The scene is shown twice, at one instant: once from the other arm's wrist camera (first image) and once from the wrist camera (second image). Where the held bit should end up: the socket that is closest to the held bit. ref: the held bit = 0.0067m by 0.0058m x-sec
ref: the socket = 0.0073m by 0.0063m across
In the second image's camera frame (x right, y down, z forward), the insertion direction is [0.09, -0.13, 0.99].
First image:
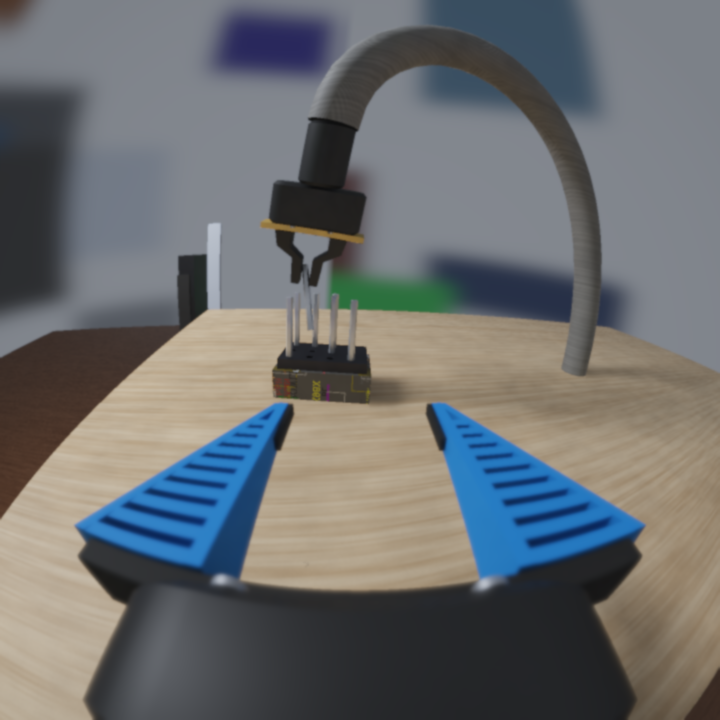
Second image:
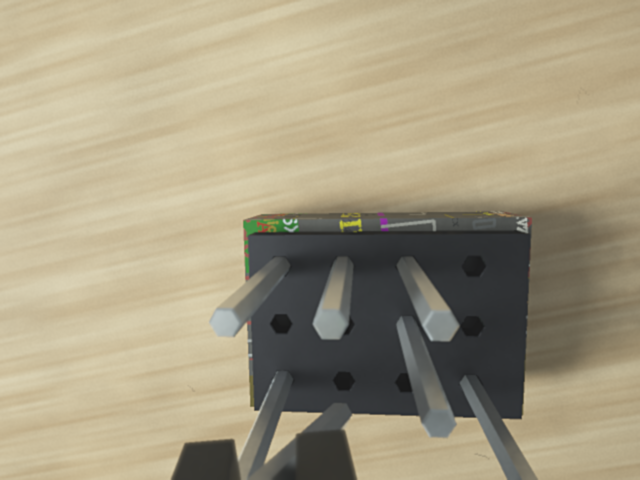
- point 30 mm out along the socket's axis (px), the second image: (339, 432)
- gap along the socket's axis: 26.1 mm
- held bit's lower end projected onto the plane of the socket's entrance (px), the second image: (344, 372)
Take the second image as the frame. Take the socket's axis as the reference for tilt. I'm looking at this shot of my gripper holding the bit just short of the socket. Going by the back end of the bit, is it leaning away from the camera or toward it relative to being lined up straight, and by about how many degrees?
Toward the camera, 15.8°
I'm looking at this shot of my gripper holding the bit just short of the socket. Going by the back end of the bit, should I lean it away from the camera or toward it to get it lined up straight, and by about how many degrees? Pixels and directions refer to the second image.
Away from the camera, 15.8°
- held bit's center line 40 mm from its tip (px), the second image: (295, 462)
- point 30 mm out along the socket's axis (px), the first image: (310, 327)
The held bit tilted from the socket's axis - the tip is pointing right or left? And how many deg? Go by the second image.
right, 10.8 degrees
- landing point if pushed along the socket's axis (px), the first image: (310, 355)
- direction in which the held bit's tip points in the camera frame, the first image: [0.10, 0.99, 0.04]
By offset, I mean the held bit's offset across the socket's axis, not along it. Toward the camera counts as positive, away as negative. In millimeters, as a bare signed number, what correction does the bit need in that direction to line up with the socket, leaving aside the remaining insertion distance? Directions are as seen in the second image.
-3.1
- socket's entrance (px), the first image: (309, 356)
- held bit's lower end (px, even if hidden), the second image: (340, 414)
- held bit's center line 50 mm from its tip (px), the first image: (306, 280)
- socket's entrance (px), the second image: (344, 381)
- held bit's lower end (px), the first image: (310, 330)
